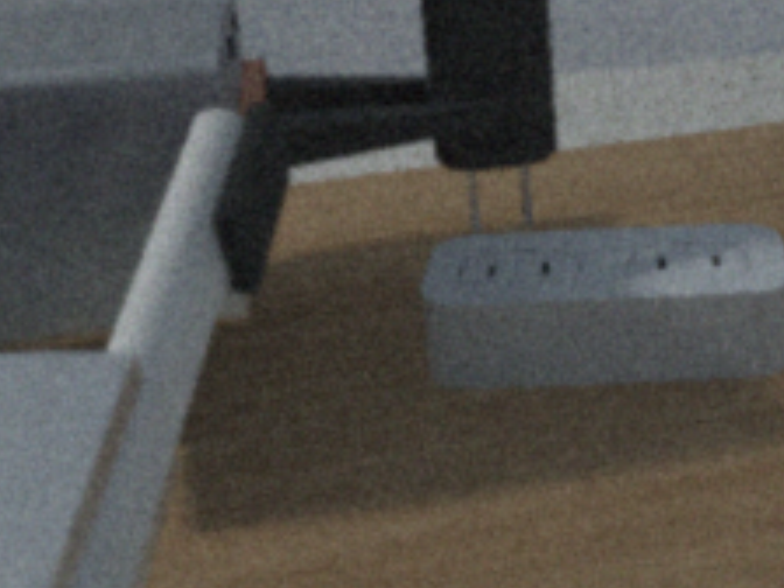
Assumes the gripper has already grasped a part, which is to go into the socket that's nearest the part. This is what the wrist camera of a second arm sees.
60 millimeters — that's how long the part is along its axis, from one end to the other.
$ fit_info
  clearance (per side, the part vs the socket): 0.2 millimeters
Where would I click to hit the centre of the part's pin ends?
(502, 224)

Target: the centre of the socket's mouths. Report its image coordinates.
(518, 269)

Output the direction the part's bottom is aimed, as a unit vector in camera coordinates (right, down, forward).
[0.04, 0.94, 0.35]

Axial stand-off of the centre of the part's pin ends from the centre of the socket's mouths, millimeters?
6.3 mm

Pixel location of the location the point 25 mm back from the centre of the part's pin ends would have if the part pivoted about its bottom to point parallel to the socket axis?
(494, 126)

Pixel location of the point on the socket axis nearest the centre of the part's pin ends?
(516, 244)

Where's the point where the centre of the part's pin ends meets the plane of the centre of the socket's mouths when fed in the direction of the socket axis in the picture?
(503, 248)

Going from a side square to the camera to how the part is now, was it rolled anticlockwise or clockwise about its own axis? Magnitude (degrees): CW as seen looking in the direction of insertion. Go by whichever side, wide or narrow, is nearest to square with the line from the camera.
Unclear from this view: probably between 2° clockwise and 27° anticlockwise. A closer look or another angle would help.

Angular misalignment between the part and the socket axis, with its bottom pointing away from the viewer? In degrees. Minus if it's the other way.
0

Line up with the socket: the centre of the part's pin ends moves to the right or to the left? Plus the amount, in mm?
3.2 mm right

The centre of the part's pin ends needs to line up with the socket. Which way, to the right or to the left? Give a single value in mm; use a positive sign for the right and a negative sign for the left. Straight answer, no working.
3.2

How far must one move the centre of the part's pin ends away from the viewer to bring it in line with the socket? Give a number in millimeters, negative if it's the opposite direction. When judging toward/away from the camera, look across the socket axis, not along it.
-13.4

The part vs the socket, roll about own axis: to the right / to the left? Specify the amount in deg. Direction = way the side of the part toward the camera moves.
Unclear from this view: probably between 2° right and 30° right. I'd look again from closer, or from another side.
